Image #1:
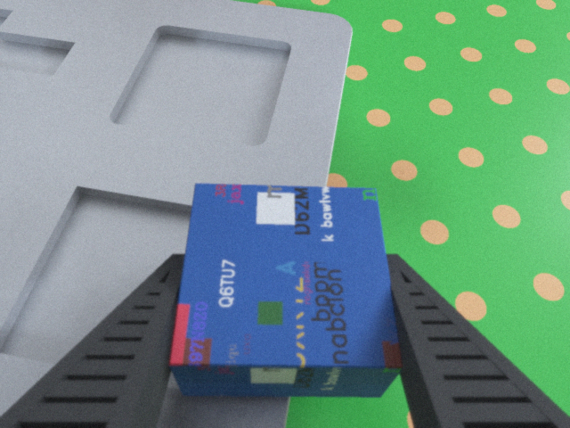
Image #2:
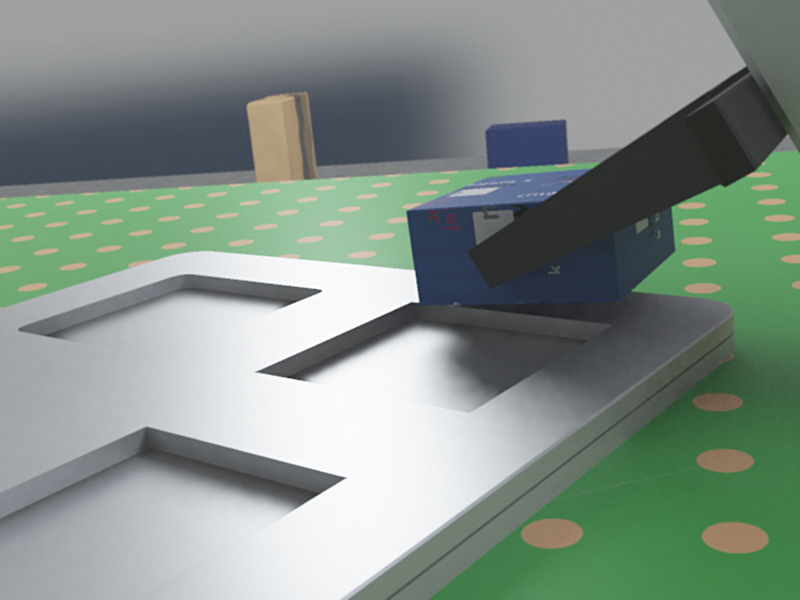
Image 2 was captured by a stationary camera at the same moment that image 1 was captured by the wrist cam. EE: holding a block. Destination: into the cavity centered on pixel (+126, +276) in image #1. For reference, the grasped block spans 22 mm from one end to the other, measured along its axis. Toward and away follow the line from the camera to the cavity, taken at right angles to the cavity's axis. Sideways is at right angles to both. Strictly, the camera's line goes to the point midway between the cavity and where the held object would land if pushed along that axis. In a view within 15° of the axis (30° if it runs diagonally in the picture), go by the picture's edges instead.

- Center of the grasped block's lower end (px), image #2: (551, 278)
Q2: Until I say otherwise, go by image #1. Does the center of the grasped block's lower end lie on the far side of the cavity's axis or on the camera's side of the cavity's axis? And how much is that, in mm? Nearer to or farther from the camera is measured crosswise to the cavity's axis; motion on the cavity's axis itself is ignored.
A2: Camera's side, 24.5 mm
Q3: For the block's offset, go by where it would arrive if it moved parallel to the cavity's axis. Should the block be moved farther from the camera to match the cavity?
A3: Yes
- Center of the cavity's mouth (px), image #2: (435, 348)
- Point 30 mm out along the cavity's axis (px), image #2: (422, 202)
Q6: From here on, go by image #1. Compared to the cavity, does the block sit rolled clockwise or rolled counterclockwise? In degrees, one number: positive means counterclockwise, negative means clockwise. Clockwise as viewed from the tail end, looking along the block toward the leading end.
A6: 10.6
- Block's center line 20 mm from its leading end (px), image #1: (286, 267)
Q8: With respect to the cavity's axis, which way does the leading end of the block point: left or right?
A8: Left
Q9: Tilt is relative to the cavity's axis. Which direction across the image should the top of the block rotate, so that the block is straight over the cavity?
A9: Left
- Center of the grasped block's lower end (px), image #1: (282, 305)
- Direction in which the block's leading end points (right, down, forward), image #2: [0.14, 0.97, 0.22]
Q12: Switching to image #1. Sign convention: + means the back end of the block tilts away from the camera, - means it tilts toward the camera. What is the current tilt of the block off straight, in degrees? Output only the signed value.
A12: +2.8
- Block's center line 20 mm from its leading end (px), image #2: (542, 192)
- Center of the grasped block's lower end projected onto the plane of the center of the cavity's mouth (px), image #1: (282, 310)
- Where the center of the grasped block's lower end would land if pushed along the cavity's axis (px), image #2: (552, 291)
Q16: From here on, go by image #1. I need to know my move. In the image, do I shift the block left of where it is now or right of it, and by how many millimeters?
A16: Left of it, 36.9 mm
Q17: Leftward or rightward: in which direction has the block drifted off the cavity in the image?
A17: Rightward
